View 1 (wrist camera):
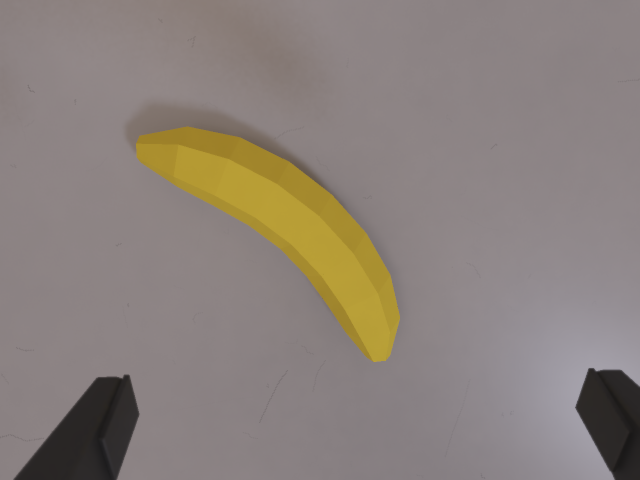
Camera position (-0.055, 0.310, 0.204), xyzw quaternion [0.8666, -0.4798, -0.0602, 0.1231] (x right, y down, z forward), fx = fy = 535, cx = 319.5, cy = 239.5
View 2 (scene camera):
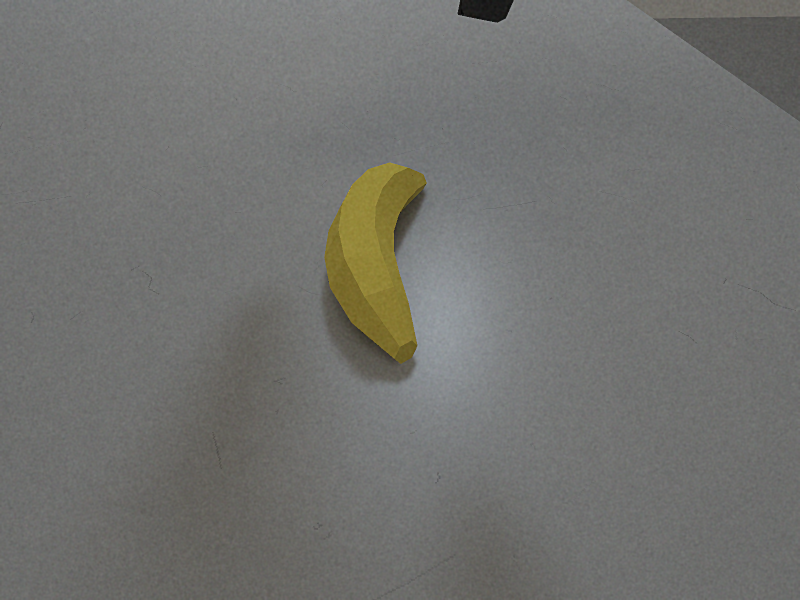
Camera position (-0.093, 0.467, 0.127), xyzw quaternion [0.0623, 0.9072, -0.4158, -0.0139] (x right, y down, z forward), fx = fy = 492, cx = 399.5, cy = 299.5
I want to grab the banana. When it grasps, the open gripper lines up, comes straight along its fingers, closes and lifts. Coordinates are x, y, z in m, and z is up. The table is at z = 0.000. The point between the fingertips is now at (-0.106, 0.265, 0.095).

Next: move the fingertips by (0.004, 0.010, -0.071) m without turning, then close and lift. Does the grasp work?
No.
